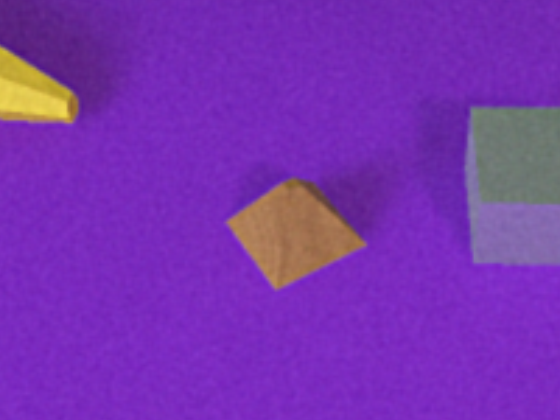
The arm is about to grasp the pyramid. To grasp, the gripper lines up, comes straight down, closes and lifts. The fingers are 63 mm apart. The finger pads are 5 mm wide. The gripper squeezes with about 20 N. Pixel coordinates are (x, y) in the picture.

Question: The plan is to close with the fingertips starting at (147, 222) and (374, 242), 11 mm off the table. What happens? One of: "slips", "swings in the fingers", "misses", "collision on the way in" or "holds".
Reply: slips
